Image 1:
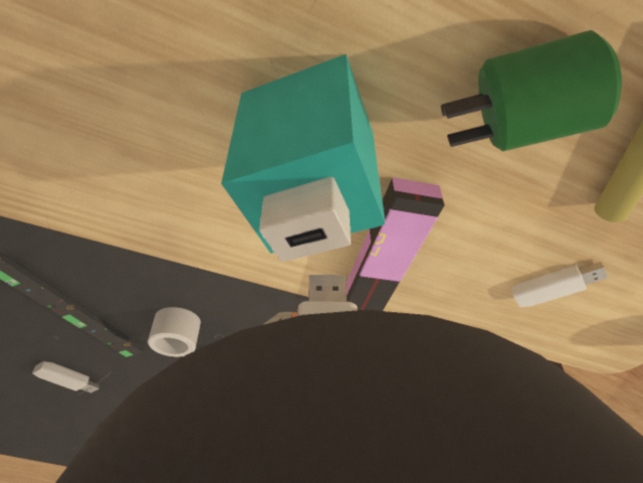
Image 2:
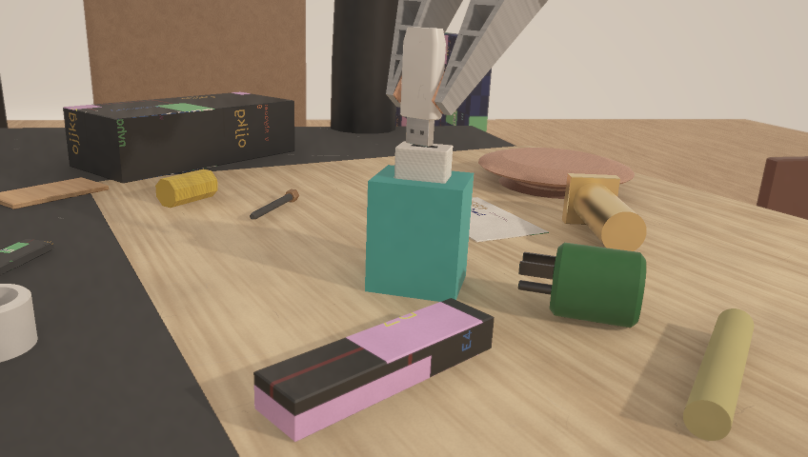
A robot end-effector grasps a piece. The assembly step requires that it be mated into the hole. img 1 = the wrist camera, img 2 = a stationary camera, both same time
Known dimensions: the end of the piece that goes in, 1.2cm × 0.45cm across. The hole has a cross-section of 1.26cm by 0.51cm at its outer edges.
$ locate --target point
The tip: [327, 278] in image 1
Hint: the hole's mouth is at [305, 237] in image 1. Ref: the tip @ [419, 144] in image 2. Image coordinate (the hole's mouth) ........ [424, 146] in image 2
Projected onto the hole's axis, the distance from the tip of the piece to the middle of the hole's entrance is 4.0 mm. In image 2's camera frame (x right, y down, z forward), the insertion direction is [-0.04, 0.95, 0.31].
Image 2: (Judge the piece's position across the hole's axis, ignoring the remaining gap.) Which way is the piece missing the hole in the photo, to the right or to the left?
It's missing it to the left.

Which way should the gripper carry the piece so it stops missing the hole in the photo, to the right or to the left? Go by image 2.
It should carry it to the right.

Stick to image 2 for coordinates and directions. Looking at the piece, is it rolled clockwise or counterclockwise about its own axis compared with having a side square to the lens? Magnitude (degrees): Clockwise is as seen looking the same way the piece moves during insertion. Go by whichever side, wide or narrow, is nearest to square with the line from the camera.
34 degrees clockwise

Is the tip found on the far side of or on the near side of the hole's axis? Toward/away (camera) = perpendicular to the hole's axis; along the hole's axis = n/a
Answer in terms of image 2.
near side

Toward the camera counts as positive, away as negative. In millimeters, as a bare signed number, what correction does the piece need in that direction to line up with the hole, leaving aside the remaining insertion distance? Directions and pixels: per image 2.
-17

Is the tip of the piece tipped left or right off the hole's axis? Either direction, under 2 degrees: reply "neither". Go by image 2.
neither

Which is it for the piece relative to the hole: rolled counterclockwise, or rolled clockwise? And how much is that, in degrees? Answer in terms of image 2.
22 degrees clockwise

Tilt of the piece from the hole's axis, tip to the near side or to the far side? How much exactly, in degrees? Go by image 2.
0 degrees
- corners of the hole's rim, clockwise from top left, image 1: [284, 237], [321, 227], [327, 238], [290, 247]
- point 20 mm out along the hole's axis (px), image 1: [304, 289]
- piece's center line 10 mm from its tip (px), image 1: [327, 303]
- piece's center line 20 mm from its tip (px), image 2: [421, 98]
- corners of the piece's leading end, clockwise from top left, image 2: [405, 142], [411, 141], [433, 145], [427, 146]
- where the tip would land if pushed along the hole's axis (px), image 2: [418, 153]
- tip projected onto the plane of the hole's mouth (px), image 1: [326, 269]
